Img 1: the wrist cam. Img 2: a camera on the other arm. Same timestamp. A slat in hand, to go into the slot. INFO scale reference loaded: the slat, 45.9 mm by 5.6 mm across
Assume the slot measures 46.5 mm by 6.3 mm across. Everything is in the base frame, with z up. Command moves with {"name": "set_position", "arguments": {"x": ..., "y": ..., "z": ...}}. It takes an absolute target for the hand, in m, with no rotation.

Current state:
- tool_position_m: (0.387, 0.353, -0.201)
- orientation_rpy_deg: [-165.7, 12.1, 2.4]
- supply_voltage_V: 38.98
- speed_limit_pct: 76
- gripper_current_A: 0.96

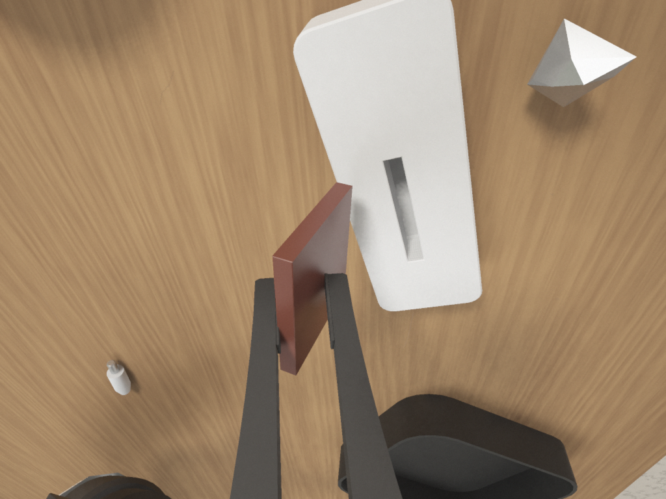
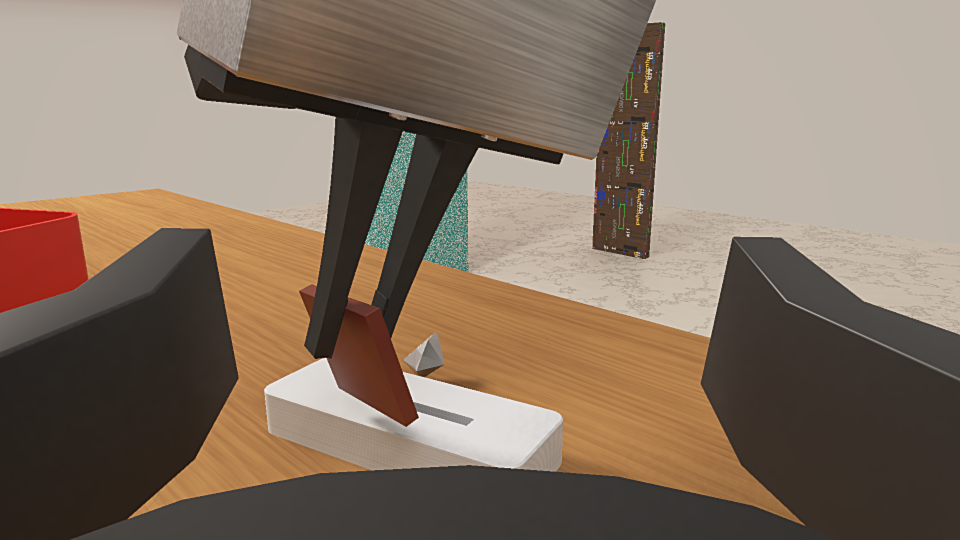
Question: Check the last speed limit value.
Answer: 76%
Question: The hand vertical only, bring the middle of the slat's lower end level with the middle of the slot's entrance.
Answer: {"name": "set_position", "arguments": {"x": 0.387, "y": 0.353, "z": -0.213}}
